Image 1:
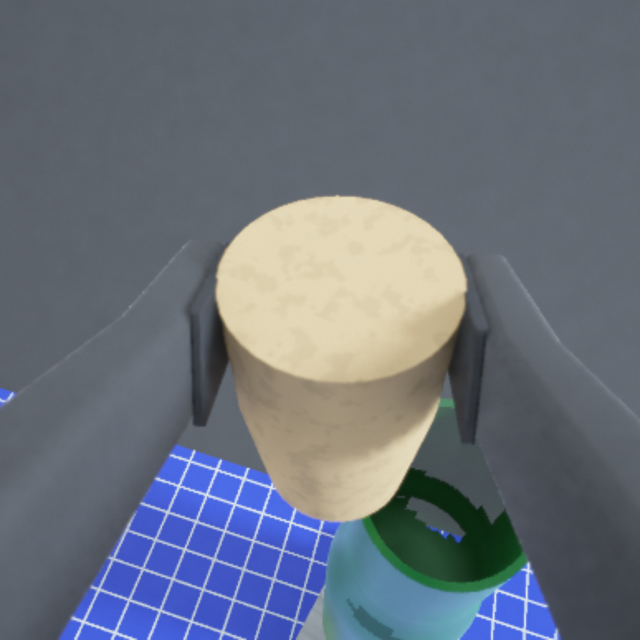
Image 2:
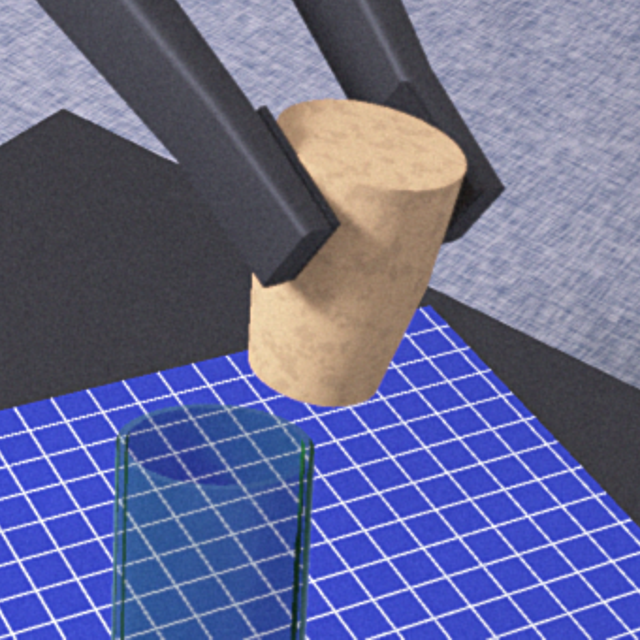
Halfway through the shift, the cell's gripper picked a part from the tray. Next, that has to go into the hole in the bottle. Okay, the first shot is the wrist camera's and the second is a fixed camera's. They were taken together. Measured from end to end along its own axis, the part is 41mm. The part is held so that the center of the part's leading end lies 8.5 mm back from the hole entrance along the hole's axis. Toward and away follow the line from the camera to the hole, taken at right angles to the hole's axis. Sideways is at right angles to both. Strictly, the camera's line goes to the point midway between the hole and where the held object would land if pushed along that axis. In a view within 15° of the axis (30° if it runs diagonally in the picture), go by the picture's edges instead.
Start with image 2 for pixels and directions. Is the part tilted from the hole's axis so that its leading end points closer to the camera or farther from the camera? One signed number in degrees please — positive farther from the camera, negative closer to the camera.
8.6
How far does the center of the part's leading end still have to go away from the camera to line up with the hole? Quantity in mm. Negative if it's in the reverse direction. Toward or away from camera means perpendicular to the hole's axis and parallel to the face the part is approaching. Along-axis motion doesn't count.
-12.0
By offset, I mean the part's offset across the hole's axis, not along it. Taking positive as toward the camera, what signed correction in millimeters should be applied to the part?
+12.0 mm
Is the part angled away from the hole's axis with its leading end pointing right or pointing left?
left
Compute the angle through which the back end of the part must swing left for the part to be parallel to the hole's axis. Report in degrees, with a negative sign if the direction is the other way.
9.8
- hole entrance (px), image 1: (451, 489)
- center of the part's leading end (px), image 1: (335, 456)
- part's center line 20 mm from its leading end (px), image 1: (337, 380)
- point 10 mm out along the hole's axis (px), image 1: (461, 472)
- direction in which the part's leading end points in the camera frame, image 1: [0.02, 0.71, 0.71]
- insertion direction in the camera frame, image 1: [0.01, 0.53, 0.85]
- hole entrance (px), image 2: (215, 444)
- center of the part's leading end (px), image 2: (313, 368)
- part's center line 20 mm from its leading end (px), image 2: (341, 260)
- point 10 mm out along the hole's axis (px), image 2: (217, 385)
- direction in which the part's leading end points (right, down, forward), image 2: [-0.18, 0.90, 0.40]
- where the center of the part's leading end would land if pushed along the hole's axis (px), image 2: (311, 417)
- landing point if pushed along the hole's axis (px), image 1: (334, 471)
